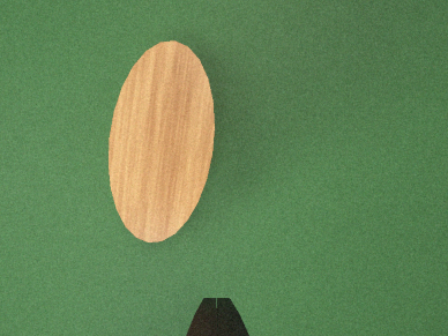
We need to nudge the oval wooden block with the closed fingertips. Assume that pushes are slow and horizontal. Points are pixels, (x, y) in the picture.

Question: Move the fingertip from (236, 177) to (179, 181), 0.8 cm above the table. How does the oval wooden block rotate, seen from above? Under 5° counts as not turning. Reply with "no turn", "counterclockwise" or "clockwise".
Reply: clockwise
